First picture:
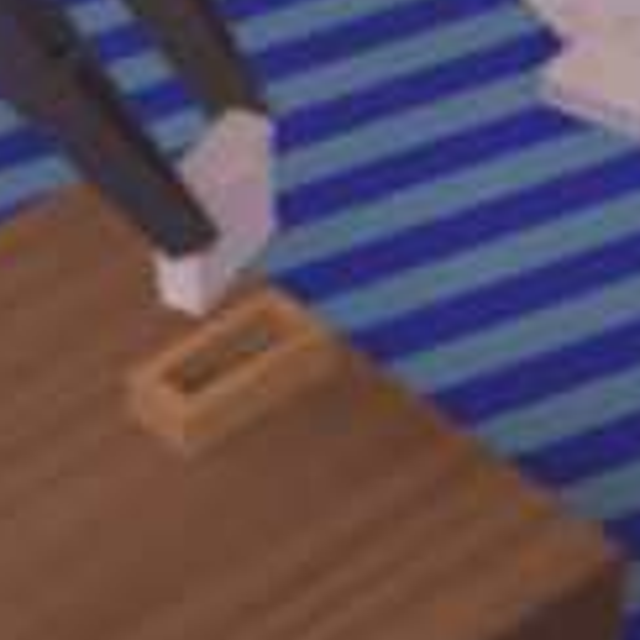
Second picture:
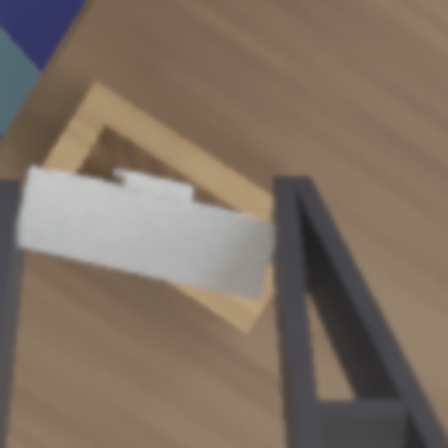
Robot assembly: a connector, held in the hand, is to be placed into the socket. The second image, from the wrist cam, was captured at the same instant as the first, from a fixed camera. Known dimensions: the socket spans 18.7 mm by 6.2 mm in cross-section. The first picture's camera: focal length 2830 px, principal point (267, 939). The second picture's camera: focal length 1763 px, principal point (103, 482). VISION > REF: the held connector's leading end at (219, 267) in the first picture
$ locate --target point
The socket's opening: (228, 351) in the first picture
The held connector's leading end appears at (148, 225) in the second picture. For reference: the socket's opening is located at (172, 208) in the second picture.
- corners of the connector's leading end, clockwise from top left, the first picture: (237, 219), (275, 231), (201, 317), (163, 304)
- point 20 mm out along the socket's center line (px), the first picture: (217, 224)
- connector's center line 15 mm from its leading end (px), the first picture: (210, 168)
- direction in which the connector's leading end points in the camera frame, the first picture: [0.06, 0.60, 0.80]
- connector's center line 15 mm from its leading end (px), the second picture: (146, 234)
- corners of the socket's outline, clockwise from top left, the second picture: (105, 123), (276, 235), (238, 291), (68, 181)
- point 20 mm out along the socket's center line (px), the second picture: (172, 217)
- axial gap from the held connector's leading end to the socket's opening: 12 mm
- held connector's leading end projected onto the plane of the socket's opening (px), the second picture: (149, 219)
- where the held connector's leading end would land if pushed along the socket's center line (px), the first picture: (226, 339)

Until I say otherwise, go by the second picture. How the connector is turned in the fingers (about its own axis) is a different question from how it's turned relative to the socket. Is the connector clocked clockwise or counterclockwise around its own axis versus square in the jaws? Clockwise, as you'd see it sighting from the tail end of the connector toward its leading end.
clockwise

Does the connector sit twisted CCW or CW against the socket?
It sits twisted 19.8° CCW.

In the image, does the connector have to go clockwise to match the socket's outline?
Yes.

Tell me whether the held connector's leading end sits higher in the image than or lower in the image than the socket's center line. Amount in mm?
lower, 1 mm

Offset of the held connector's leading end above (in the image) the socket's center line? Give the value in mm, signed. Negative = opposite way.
-1
